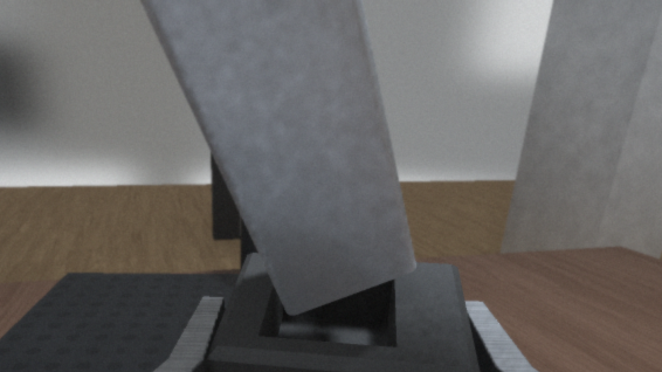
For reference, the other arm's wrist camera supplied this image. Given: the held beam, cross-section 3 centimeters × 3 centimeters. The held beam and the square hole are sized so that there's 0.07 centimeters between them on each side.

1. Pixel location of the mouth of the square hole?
(331, 298)
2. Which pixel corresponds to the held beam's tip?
(336, 255)
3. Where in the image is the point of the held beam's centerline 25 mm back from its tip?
(305, 163)
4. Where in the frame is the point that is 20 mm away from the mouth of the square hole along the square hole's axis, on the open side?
(333, 229)
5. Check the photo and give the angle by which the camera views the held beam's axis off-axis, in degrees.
53
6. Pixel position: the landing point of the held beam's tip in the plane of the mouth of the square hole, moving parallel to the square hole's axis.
(334, 295)
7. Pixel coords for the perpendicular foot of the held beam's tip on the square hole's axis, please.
(333, 258)
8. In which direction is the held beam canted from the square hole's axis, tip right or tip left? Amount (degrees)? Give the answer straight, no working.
16° right
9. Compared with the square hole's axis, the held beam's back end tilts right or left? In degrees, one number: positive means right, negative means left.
-16
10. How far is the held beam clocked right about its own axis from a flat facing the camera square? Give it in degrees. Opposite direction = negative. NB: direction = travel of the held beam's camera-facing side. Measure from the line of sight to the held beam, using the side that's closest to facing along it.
+3
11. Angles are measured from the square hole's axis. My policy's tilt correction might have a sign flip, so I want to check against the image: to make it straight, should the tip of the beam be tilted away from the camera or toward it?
The tip should be tilted toward the camera.
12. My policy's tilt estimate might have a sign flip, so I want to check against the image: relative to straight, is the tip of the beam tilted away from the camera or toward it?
The tip is tilted away from the camera.
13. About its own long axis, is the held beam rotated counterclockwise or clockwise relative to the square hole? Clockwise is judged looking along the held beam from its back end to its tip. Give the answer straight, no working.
Counterclockwise
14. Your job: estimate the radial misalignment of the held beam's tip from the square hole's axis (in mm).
1.4
